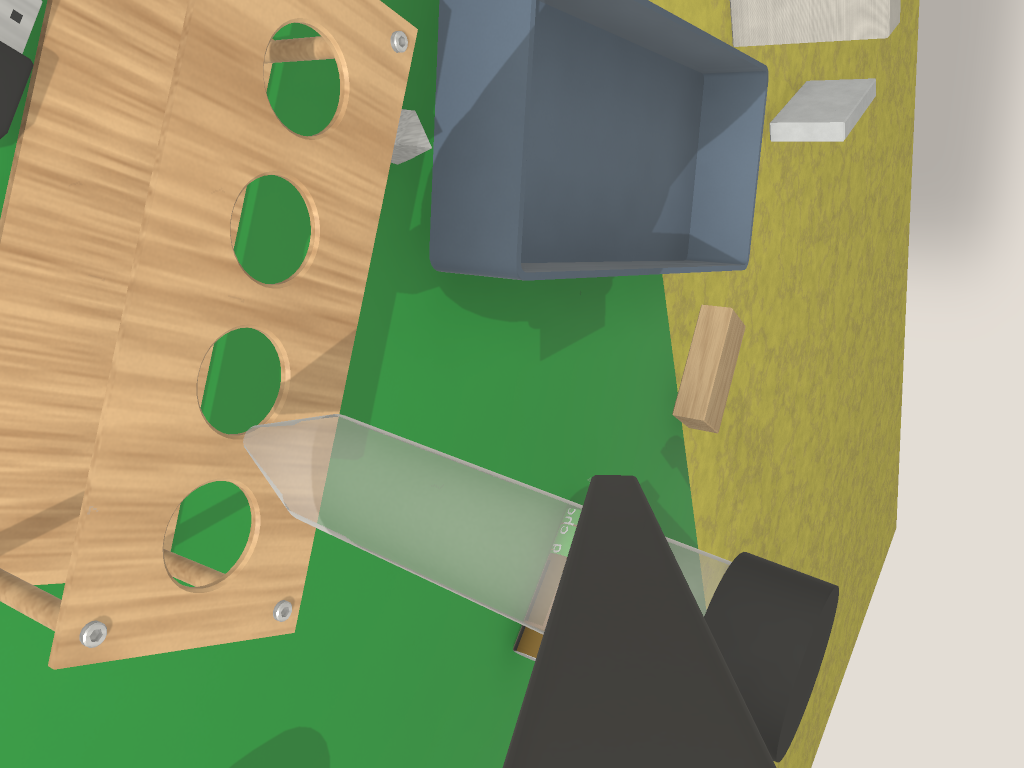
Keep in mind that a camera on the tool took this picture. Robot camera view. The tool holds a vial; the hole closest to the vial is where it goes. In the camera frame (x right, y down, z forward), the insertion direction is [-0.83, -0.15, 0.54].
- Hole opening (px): (245, 382)
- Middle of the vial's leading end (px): (253, 438)
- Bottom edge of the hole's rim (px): (231, 435)
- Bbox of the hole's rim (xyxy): [199, 328, 287, 436]
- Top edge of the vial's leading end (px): (258, 425)
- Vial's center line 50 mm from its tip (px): (474, 531)
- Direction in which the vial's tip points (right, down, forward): [-0.84, -0.26, 0.48]
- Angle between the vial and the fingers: 62°
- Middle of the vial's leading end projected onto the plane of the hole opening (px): (222, 429)
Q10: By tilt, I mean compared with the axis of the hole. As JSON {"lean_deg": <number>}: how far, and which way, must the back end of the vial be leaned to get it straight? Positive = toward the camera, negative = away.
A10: {"lean_deg": 5}
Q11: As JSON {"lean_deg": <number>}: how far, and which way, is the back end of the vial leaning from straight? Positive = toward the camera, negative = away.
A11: {"lean_deg": -5}
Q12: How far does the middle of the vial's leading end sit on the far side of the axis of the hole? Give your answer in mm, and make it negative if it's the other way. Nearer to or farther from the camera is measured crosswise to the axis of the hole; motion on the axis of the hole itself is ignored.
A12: -2.3
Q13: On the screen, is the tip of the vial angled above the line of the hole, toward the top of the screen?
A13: Yes
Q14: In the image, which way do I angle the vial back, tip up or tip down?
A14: Tip down
